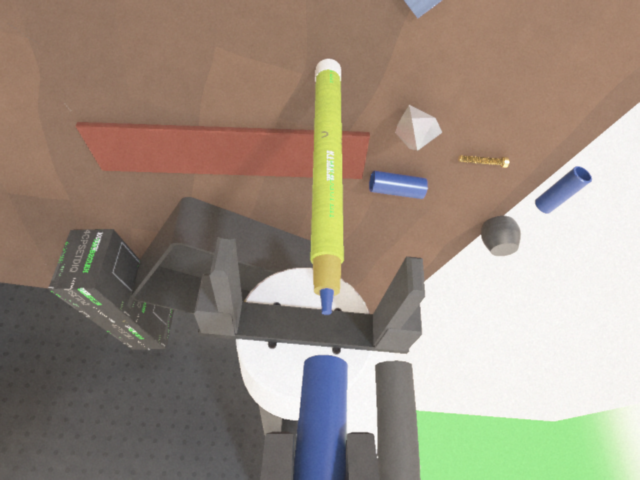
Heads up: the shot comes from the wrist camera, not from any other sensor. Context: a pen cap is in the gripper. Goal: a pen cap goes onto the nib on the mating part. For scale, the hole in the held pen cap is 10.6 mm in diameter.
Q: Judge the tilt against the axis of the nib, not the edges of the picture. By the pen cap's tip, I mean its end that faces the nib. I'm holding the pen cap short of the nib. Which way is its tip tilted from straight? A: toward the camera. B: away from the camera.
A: B
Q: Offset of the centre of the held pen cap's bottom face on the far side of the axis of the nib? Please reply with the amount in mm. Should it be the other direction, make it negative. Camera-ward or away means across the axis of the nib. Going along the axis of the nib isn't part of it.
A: -5.4
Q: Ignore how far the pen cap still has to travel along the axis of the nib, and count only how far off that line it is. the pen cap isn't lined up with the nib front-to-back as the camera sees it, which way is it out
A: forward, toward the camera
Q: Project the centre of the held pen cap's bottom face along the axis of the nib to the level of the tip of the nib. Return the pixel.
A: (326, 306)
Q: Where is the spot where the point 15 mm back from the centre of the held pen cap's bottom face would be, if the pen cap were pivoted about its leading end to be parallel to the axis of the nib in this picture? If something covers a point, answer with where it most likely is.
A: (325, 418)
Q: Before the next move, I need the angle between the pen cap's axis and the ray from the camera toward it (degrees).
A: 66
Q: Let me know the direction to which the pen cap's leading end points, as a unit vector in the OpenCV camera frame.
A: [0.06, -0.77, 0.64]
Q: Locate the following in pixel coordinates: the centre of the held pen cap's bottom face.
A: (325, 363)
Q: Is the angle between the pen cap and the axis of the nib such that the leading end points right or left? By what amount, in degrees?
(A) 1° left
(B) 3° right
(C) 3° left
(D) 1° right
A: B
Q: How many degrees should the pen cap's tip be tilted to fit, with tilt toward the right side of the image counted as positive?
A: -3°
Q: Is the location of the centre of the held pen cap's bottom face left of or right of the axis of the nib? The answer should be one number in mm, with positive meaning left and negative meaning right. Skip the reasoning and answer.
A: 0.1
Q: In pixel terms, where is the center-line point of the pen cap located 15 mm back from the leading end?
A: (322, 416)
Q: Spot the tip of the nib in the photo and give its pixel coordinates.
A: (326, 312)
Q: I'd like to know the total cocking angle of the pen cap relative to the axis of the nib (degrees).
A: 9
